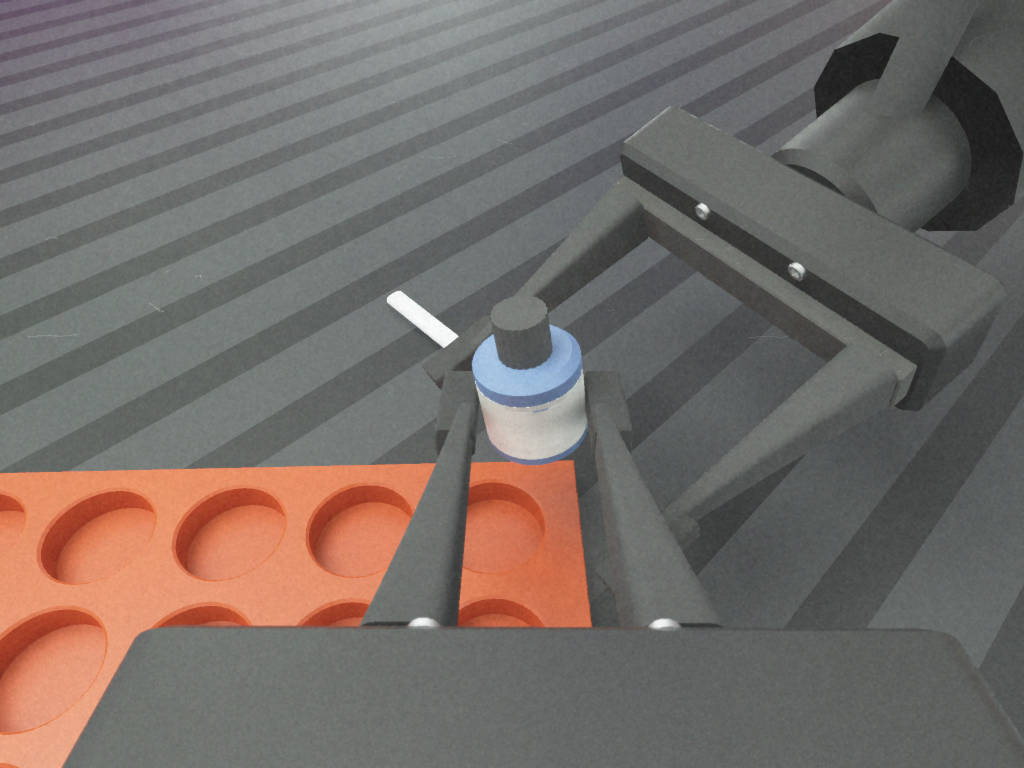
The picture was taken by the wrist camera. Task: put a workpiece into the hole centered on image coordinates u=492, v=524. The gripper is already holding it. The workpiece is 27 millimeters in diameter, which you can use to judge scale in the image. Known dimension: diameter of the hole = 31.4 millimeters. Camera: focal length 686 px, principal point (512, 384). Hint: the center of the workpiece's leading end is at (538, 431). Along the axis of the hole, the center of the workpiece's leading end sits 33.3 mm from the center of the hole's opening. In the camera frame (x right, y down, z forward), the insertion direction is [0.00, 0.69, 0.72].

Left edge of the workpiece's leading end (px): (496, 435)
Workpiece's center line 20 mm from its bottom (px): (529, 378)
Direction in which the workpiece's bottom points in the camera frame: [0.14, 0.73, 0.67]
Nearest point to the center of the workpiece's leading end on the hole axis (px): (489, 455)
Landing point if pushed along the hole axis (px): (535, 500)
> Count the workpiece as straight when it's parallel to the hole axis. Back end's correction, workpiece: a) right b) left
a
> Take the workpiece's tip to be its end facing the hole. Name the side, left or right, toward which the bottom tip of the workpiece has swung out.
right
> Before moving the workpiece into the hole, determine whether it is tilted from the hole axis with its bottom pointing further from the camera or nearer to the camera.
Nearer
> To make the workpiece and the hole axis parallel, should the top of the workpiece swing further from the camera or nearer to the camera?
Nearer
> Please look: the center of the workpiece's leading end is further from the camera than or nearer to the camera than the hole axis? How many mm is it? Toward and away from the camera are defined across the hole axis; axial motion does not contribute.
8.2 mm further
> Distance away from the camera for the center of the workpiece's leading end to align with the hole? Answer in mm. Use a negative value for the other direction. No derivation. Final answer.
-8.2
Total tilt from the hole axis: 8 degrees
